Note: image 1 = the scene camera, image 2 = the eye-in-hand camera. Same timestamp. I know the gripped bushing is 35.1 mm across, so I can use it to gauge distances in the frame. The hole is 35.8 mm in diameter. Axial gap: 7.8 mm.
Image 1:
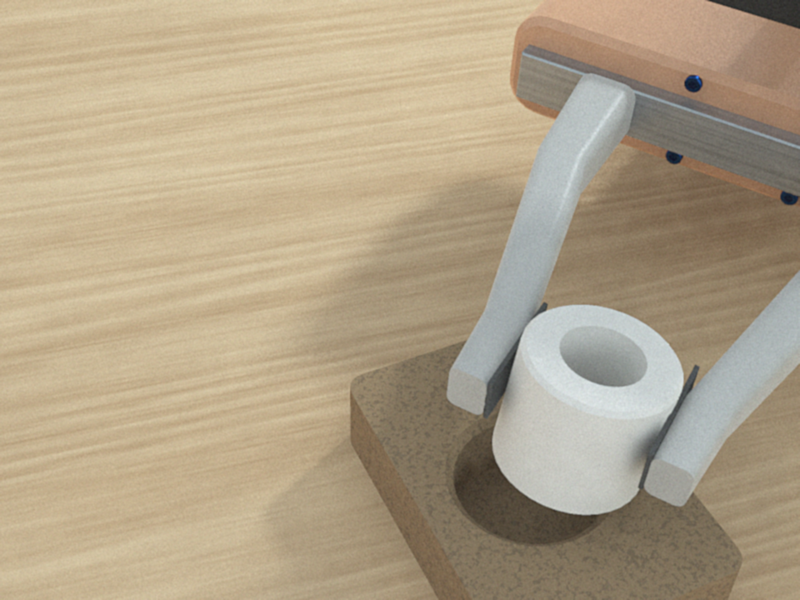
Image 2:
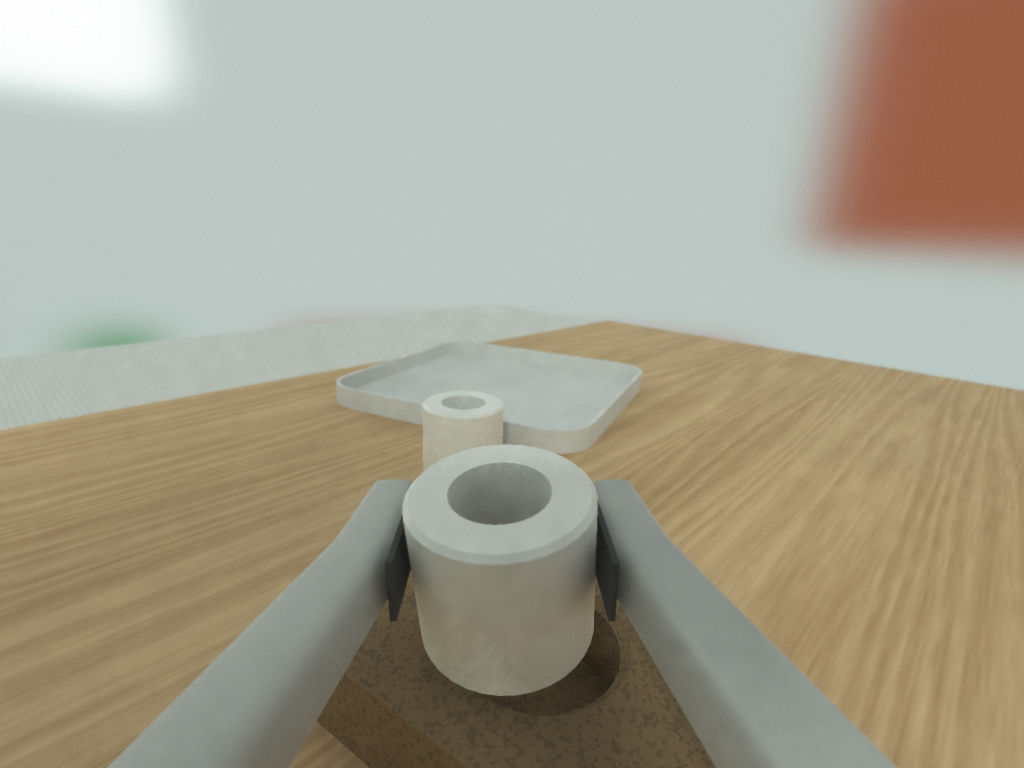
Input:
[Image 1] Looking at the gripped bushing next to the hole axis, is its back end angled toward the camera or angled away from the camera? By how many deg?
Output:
away, 5°

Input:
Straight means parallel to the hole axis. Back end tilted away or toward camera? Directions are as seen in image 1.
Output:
away

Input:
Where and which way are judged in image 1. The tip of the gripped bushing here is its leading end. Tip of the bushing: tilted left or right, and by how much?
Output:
Left by 6°

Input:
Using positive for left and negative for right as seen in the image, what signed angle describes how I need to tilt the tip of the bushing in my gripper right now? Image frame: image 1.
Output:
-6°

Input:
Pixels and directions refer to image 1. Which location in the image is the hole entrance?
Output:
[530, 474]

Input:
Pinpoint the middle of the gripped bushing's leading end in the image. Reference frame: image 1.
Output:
[568, 454]

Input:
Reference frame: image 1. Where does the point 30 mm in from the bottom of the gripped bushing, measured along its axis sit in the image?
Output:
[602, 357]

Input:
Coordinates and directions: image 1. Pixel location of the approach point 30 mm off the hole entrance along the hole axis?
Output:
[544, 386]

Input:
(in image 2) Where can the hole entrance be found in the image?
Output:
[537, 633]

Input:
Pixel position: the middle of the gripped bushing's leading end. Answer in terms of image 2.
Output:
[507, 615]

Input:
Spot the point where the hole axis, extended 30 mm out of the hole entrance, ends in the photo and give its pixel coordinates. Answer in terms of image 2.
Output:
[545, 510]

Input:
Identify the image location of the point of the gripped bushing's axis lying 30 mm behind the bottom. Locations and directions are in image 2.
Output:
[499, 493]

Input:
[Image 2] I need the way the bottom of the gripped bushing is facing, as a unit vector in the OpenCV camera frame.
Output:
[0.05, 0.91, 0.41]

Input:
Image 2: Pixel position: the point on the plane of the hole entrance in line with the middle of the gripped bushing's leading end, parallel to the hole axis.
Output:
[505, 645]

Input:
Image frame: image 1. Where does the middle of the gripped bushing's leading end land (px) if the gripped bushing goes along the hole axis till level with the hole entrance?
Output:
[563, 475]
